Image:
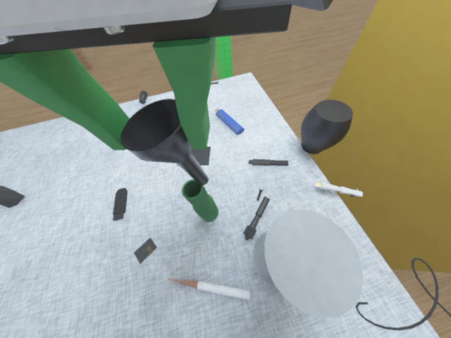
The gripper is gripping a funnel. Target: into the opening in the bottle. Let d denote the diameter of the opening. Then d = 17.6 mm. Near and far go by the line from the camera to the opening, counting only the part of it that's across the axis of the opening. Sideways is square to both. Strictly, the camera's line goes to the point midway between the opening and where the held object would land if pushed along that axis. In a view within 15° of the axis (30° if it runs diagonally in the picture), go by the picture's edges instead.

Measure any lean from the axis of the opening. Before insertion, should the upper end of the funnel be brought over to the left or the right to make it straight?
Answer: right
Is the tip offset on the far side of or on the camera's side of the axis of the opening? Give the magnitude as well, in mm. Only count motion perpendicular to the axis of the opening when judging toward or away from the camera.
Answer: 1 mm to the far side
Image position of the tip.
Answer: (203, 180)
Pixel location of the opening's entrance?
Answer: (192, 188)
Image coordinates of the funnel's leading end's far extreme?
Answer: (201, 176)
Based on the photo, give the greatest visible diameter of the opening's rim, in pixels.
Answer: 19
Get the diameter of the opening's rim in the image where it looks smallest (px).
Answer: 16
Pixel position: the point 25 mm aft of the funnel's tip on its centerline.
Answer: (192, 167)
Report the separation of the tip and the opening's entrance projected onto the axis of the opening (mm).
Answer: 1
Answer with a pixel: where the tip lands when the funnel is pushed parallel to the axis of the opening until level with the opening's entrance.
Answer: (203, 180)
